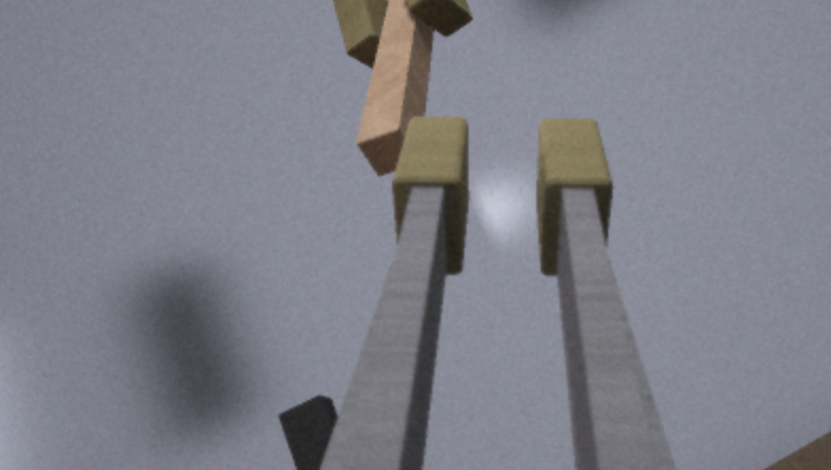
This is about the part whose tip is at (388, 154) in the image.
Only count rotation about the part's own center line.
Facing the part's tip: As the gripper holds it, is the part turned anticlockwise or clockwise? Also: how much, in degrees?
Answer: 14° clockwise
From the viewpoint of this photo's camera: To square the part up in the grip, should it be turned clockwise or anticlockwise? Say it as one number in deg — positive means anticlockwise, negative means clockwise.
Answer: 14
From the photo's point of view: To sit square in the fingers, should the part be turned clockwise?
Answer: no
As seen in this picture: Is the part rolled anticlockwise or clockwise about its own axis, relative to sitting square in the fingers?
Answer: clockwise
